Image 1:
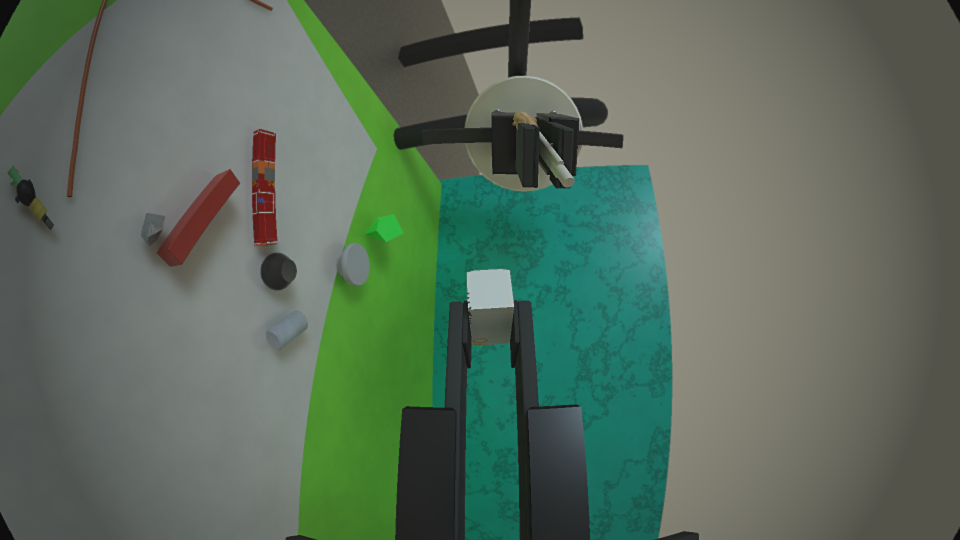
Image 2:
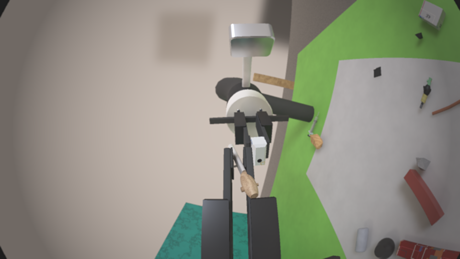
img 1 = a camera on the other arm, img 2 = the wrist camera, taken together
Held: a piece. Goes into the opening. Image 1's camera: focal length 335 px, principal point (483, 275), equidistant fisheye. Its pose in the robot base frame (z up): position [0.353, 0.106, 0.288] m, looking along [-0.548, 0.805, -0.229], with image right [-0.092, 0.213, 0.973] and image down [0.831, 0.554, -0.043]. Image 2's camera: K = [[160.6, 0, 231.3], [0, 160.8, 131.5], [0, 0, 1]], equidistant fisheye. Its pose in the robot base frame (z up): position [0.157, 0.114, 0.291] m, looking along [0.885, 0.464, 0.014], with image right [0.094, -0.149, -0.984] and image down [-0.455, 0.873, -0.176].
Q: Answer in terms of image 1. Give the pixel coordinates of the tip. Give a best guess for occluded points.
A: (568, 182)

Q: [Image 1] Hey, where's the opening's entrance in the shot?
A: (488, 296)

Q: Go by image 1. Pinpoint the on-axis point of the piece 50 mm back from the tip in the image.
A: (519, 117)

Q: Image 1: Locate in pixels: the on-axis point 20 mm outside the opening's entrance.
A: (484, 254)

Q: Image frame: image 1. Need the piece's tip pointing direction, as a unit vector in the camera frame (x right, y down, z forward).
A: [0.26, 0.78, -0.57]

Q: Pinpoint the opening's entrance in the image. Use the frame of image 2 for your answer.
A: (259, 160)

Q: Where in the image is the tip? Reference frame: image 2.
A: (230, 146)

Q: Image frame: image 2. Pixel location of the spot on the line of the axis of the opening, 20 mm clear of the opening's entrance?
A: (263, 173)

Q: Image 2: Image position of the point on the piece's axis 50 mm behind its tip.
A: (253, 194)

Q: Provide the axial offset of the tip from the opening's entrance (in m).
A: 0.0216 m

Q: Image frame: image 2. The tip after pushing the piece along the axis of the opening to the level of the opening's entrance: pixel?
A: (229, 133)

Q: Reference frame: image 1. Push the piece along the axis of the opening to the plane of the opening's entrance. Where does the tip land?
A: (584, 228)

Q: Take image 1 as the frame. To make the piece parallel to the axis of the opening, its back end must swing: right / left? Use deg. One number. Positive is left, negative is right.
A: -12

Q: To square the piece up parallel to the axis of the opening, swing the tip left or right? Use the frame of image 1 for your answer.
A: Left

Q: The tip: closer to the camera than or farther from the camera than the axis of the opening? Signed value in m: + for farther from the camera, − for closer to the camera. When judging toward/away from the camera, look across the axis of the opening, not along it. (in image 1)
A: -0.0287

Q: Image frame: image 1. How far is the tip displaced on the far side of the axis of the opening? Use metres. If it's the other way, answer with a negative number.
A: -0.0287

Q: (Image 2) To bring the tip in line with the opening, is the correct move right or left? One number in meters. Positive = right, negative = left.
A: 0.0224

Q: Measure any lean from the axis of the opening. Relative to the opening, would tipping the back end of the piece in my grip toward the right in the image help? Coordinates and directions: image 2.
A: No

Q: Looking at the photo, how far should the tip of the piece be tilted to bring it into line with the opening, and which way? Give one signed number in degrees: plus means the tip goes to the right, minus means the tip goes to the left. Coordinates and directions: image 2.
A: 11°
